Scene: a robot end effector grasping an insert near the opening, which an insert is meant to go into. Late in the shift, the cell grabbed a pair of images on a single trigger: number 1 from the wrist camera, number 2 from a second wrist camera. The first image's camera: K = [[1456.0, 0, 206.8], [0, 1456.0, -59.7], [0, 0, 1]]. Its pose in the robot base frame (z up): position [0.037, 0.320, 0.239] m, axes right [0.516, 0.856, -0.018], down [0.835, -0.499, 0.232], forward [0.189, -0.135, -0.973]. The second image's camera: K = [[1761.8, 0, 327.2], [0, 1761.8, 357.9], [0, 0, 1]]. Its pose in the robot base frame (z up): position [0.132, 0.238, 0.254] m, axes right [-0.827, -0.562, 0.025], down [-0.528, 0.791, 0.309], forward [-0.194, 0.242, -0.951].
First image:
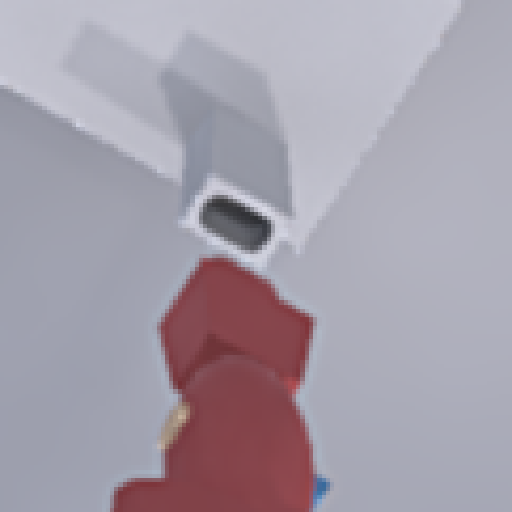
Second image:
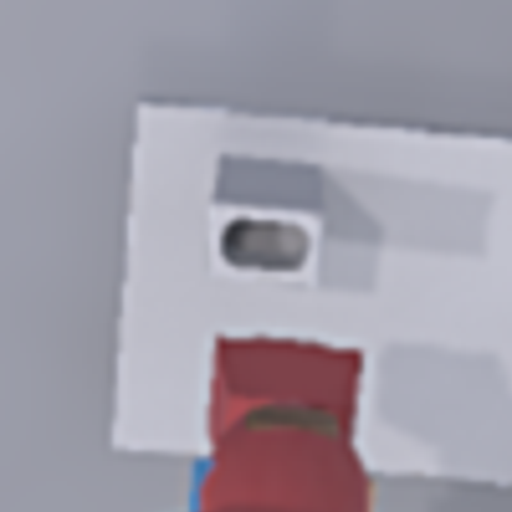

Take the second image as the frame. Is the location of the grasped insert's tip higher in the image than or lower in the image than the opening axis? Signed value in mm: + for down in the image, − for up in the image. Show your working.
Tip at (285, 363), opening at (264, 245)
Gap along the axis ≈ 28.2 mm
Pushed straight in, it lands at (284, 285)
Its miss has a component of 40.1 px down in the image
Scale that way ≈ 8.63 px/mm
Offset = 40.1 / 8.63 = 4.6 mm
Final answer: +4.6

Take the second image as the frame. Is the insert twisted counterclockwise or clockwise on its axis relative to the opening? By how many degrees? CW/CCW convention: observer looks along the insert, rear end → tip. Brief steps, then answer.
Across its tip, its midline runs from (238, 359) to (331, 367)
Matched to the opening, that would run from (238, 359) to (331, 367)
So it's rolled about 0°
Final answer: 0°
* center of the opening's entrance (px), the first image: (235, 223)
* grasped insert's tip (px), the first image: (236, 287)
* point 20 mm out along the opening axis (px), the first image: (236, 295)
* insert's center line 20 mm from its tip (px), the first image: (237, 381)
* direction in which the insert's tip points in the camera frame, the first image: [0.01, -0.23, 0.97]
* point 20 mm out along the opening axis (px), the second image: (263, 294)
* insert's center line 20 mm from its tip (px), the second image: (284, 436)
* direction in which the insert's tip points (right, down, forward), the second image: [-0.02, -0.32, 0.95]
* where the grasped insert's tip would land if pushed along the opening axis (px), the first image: (235, 186)
